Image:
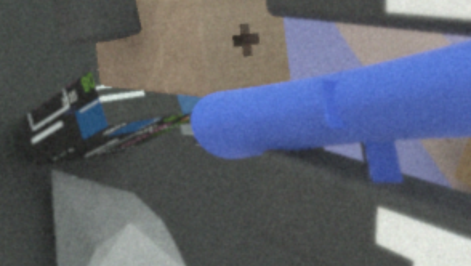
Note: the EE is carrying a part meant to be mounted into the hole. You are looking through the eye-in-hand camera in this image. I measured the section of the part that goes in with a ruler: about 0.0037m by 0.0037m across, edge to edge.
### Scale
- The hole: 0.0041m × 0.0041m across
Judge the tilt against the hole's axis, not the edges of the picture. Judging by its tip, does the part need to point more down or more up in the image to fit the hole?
up
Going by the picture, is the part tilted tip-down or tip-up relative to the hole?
tip-down
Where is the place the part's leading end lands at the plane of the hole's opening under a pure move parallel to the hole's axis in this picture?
(191, 129)
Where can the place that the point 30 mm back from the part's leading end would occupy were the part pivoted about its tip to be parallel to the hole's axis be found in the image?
(438, 171)
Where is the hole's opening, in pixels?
(246, 40)
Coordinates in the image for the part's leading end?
(194, 129)
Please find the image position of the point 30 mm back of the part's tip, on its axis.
(393, 101)
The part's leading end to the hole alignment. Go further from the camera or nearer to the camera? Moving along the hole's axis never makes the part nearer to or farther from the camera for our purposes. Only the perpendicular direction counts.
further
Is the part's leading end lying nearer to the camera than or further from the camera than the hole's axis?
nearer
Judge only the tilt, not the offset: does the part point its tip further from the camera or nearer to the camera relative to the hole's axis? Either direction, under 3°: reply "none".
further
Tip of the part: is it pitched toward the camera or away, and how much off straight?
Away, 8°
